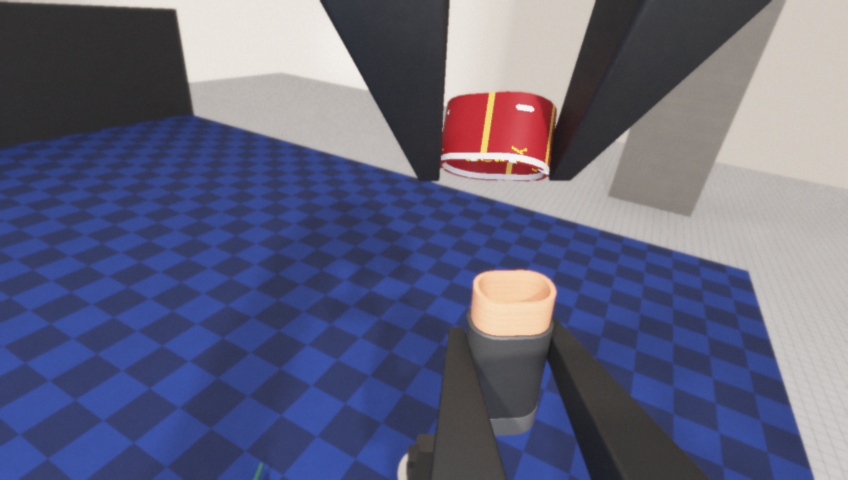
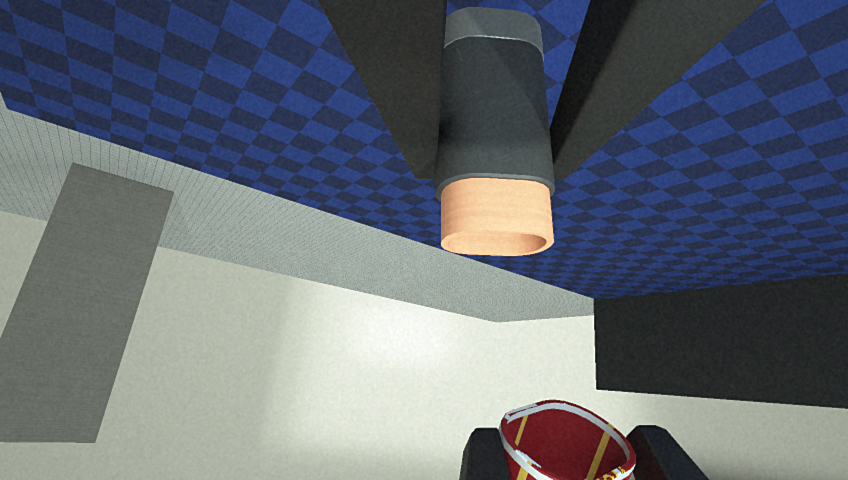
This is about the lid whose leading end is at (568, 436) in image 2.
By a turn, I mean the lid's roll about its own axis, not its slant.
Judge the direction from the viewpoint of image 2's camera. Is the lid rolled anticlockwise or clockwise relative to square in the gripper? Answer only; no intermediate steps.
anticlockwise

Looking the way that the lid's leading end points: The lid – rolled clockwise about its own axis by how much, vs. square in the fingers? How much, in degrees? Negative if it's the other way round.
29

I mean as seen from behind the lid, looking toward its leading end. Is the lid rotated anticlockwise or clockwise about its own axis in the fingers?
clockwise
